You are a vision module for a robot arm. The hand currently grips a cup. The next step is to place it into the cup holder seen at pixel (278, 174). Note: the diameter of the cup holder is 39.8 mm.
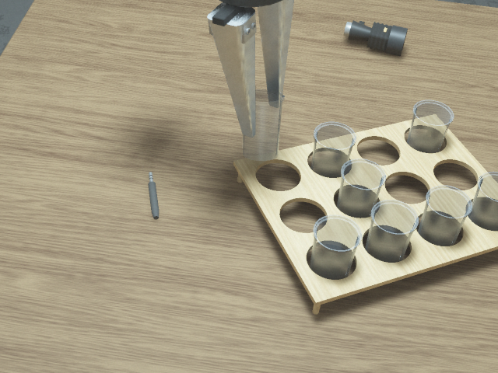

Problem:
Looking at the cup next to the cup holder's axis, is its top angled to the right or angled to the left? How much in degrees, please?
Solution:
Left, 4°

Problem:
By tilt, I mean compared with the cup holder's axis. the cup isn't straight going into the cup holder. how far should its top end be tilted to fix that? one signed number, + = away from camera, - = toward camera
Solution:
-21°

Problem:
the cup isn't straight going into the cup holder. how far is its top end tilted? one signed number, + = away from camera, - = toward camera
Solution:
+21°

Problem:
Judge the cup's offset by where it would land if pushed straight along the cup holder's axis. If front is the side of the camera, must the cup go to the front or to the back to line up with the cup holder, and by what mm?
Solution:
To the front, 8.7 mm.

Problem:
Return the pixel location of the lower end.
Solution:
(260, 154)

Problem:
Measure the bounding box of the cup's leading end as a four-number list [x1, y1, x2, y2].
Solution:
[242, 148, 277, 160]

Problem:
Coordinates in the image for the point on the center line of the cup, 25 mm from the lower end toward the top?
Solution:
(261, 126)

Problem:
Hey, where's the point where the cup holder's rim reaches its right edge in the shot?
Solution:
(301, 177)

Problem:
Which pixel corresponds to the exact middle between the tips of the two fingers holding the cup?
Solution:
(262, 120)

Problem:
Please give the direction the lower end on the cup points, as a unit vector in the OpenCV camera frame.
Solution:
[-0.03, 0.92, 0.40]

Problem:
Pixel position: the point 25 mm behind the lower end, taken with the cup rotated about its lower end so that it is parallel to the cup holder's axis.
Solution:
(262, 132)

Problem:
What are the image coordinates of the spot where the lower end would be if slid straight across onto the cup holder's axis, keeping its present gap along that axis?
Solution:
(279, 163)

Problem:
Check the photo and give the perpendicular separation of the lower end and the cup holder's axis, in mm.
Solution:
19.6 mm
